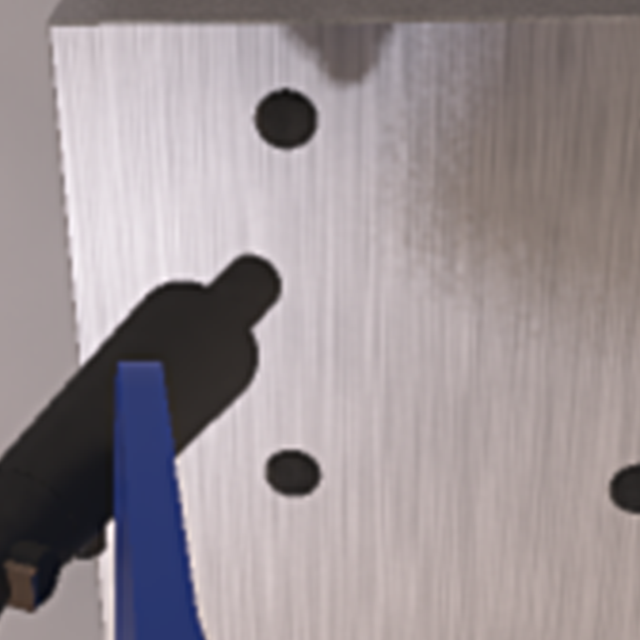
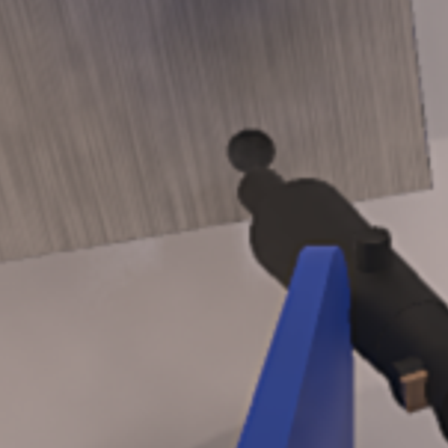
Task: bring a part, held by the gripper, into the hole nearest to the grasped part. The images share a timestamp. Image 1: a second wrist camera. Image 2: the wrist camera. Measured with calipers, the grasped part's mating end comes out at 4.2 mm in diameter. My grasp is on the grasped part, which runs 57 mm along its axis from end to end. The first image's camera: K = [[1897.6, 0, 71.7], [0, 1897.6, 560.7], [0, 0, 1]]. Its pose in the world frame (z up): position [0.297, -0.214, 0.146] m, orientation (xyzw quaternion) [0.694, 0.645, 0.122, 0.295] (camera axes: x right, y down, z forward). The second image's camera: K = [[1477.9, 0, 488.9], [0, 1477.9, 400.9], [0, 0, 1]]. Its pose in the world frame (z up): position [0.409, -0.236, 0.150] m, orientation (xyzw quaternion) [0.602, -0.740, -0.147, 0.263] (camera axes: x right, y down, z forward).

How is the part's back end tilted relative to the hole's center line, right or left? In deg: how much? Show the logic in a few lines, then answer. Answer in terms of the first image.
Leading end at (254, 280)
30 mm back along its center line: (37, 507)
If it were straight, that would be at (181, 525)
The difference has a component of 143.8 px left
At about 17.92 px/mm, that's 143.8 / 17.92 = 8.0 mm
Its back end leans asin(8.0 / 30) = 15° that way, so its leading end points right
So: 15° left
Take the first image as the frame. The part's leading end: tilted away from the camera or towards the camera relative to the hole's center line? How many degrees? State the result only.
5° towards
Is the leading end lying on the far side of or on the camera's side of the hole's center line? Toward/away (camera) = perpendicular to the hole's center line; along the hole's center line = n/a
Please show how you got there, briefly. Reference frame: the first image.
The first image: leading end at (254, 280), hole at (286, 119)
The second image: leading end at (259, 189), hole at (251, 151)
Let g be the gap along the axis, d the offset away from the first image's camera, and s the offset to the right in the first image
s ≈ 1.3 mm
In the first image it looks 10.7 mm out along the axis: 0.39 g + 0.92 d - 0.01 s = 10.7
In the second image it looks 3.3 mm out along the axis: 0.4 g - 0.87 d - 0.28 s = 3.3
Solving: g = 17.9 mm, d = 4.0 mm
So: far side
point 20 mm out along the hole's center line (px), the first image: (248, 235)
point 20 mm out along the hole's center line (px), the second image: (269, 242)
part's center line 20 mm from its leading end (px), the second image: (353, 280)
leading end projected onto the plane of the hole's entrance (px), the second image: (243, 111)
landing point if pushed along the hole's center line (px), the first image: (287, 172)
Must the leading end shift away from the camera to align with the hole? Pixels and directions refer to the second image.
yes
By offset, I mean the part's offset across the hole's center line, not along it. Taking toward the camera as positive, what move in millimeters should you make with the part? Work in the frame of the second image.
-4.2 mm
